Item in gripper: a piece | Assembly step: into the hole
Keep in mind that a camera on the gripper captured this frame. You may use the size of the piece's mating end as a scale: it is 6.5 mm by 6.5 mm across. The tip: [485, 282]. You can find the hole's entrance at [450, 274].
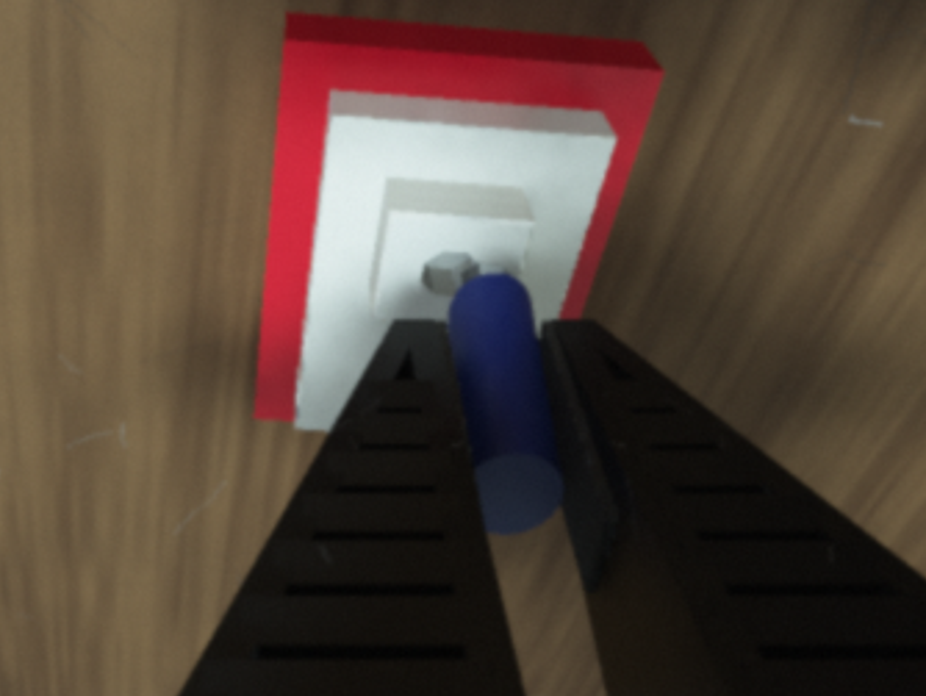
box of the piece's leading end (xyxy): [457, 261, 514, 301]
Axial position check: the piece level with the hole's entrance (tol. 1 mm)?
yes
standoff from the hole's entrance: 0.5 mm
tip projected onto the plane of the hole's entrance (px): [485, 279]
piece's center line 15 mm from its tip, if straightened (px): [510, 379]
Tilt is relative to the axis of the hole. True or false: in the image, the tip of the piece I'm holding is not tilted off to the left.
True
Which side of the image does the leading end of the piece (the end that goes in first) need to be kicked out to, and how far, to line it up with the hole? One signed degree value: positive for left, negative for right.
5°
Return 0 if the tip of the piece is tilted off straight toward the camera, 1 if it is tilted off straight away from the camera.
0
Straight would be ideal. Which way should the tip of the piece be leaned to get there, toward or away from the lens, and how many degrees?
Away from the lens, 2°
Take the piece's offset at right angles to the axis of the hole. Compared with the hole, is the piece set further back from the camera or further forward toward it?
Further back
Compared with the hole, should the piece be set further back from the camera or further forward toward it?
Further forward
